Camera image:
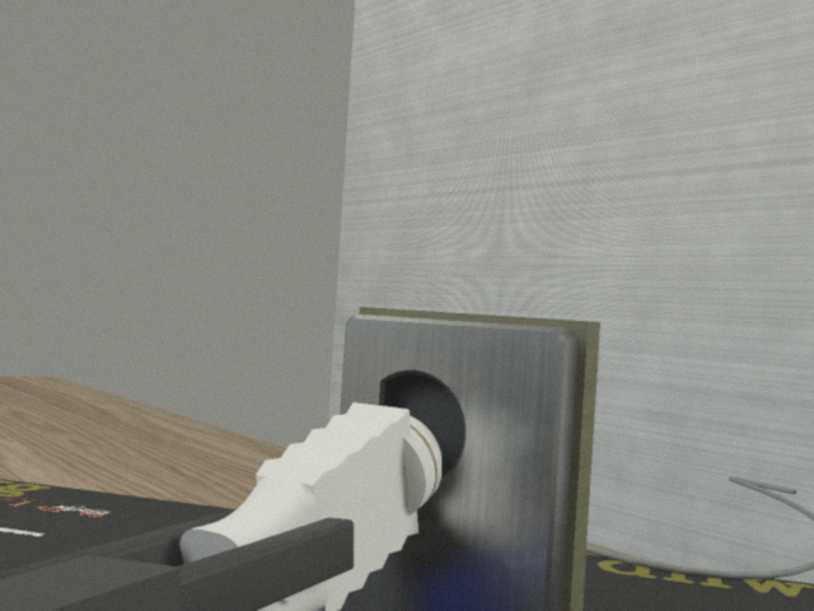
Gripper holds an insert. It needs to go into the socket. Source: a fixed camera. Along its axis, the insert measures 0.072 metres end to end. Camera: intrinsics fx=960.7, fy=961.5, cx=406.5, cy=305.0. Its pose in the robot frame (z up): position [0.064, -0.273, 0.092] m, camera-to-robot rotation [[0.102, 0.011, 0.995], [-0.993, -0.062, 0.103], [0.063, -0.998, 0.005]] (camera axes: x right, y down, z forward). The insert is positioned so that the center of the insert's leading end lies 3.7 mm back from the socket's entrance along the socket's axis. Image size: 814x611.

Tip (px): [402, 453]
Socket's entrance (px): [411, 429]
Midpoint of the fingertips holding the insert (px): [297, 536]
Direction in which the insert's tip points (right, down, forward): [0.47, -0.26, 0.84]
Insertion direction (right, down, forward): [0.45, 0.03, 0.89]
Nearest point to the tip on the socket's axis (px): [404, 431]
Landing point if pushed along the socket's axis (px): [409, 452]
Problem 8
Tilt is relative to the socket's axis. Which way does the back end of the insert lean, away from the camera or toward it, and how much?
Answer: Away from the camera, 6 degrees.
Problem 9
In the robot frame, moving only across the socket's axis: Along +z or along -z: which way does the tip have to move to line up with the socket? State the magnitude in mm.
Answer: +z, 6 mm
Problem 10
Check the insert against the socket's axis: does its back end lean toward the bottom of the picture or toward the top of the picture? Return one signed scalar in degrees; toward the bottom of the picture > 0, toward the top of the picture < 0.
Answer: 16
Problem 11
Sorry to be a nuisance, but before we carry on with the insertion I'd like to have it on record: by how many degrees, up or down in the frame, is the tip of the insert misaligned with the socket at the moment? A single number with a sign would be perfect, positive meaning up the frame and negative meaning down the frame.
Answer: +16°
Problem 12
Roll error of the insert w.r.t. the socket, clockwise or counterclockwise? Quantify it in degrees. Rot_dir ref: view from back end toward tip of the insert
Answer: 0°
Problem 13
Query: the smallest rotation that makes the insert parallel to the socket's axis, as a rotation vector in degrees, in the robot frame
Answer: [6, 16, 1]
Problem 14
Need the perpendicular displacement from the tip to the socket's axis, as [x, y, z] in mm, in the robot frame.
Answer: [0.0, -0.1, 5.7]
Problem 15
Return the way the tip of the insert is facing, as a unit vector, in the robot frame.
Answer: [0.88, -0.37, 0.29]
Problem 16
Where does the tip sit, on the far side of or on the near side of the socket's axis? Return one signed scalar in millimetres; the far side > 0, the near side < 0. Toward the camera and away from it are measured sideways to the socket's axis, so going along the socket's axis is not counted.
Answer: 2
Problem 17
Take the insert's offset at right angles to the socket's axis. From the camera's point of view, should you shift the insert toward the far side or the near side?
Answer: The near side
